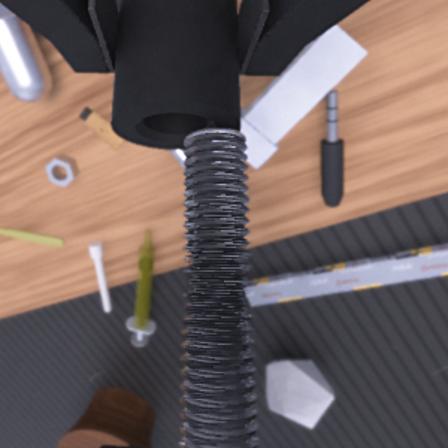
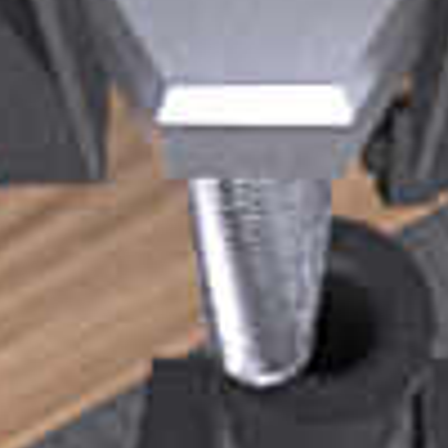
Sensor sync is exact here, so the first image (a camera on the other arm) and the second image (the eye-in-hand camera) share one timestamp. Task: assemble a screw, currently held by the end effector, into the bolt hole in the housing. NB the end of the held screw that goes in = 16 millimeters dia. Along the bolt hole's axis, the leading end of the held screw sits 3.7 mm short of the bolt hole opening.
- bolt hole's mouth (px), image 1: x=175, y=129
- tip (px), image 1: x=215, y=138
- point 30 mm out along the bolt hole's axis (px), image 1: x=173, y=245
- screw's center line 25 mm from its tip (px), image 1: x=216, y=239
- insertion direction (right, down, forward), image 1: [0.03, -0.95, 0.30]
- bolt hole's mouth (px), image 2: x=325, y=318
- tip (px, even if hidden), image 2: x=260, y=334
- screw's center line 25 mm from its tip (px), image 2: x=259, y=272
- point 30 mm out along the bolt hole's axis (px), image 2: x=337, y=240
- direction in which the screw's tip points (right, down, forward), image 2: [0.02, 0.20, 0.98]
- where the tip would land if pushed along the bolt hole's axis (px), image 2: x=260, y=342
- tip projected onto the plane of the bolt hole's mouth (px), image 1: x=214, y=124
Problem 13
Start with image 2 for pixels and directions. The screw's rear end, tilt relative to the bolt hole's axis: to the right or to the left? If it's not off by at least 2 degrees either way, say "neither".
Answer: neither
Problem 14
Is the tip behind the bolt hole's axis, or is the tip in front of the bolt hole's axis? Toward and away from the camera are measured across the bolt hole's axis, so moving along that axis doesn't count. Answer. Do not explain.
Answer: in front
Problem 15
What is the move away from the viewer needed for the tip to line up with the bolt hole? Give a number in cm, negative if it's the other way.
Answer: 0.45
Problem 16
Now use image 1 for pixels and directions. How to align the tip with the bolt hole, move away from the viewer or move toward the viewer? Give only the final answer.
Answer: away
